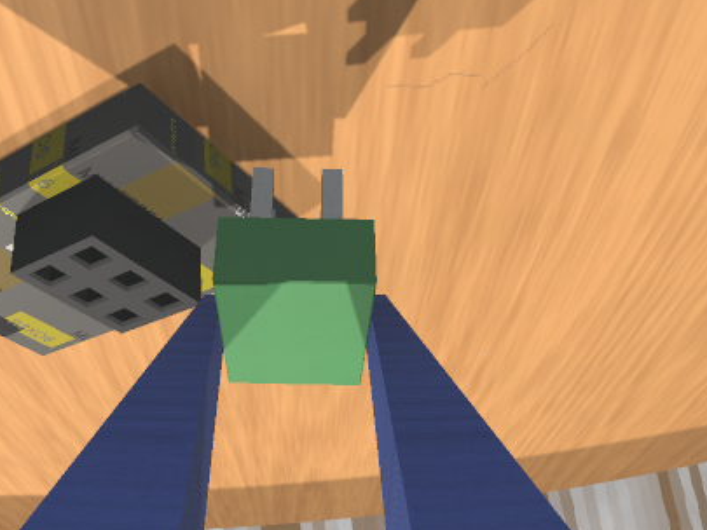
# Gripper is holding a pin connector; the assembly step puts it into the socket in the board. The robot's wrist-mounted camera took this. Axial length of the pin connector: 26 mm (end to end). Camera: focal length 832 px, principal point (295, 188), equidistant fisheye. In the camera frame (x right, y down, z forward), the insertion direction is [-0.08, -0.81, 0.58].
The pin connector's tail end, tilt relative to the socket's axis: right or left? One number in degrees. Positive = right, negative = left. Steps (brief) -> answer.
Leading end at (297, 215)
20 mm back along its center line: (295, 307)
If it were straight, that would be at (307, 309)
The difference has a component of 12.5 px left
At about 5.69 px/mm, that's 12.5 / 5.69 = 2.2 mm
Its tail end leans asin(2.2 / 20) = 6° that way, so its leading end points right
So: -6
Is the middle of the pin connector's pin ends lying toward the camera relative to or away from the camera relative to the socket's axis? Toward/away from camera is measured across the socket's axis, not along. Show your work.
Leading end at (297, 215), socket at (108, 289)
Gap along the axis ≈ 1.6 mm
Pushed straight in, it lands at (296, 208)
Its miss has a component of 77.7 px toward the camera
Scale that way ≈ 2.6 px/mm
Offset = 77.7 / 2.6 = 29.9 mm
So: toward
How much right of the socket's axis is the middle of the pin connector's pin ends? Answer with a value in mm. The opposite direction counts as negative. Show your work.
Leading end at (297, 215), socket at (108, 289)
Gap along the axis ≈ 1.6 mm
Pushed straight in, it lands at (296, 208)
Its miss has a component of 190.5 px right
Scale that way ≈ 4.94 px/mm
Offset = 190.5 / 4.94 = 38.6 mm
So: 38.6
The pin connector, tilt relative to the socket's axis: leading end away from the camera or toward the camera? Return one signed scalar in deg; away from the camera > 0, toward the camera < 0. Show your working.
If it were straight, the pin connector would be seen about 56° from end-on
It's seen about 54° from end-on
Its tail end leans 56 - 54 = 2° toward the camera, so its leading end points away from the camera
So: 2
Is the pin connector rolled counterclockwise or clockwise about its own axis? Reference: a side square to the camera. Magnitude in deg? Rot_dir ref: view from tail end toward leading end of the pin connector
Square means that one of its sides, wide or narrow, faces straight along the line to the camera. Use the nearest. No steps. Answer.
counterclockwise, 1°
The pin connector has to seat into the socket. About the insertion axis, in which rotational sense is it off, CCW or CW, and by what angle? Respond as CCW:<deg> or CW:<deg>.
CW:31
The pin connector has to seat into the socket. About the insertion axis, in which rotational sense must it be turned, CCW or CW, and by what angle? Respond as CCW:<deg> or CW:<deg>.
CCW:31
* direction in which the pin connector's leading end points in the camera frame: [0.02, -0.78, 0.62]
